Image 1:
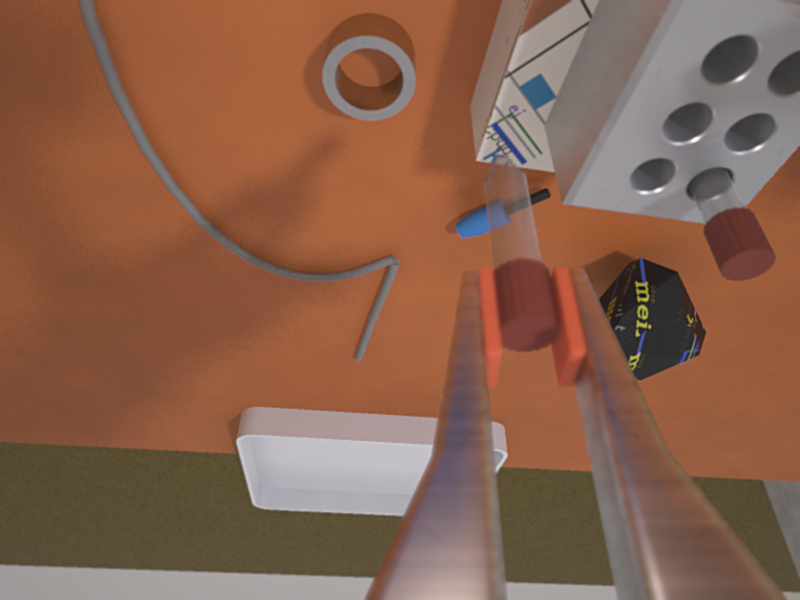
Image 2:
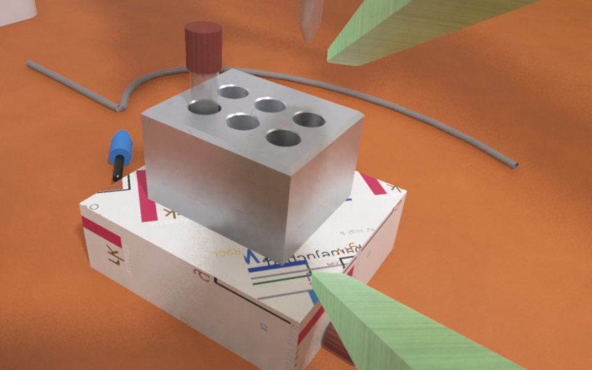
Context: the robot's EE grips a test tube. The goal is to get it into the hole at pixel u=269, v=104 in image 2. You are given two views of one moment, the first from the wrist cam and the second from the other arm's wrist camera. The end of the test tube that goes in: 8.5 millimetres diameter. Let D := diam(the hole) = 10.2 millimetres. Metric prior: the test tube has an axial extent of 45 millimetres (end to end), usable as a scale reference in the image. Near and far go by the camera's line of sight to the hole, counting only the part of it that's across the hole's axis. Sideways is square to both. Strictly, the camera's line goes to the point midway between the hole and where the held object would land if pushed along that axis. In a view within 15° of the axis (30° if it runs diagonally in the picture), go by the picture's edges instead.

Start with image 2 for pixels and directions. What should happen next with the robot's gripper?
Move the test tube 11.2 mm left and 39.2 mm to the near side. Then slide it straight in.
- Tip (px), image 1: (501, 158)
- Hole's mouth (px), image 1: (688, 124)
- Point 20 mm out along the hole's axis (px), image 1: (717, 187)
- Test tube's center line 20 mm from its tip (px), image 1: (511, 225)
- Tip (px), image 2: (307, 42)
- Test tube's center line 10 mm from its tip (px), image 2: (309, 16)
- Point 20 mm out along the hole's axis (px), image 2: (273, 44)
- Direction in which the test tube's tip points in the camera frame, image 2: [-0.08, 0.82, 0.57]
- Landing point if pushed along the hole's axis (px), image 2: (305, 61)
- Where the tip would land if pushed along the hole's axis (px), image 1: (498, 135)
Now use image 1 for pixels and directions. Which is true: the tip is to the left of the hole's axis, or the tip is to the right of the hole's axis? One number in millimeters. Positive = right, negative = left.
-37.5
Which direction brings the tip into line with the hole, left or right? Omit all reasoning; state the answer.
Right
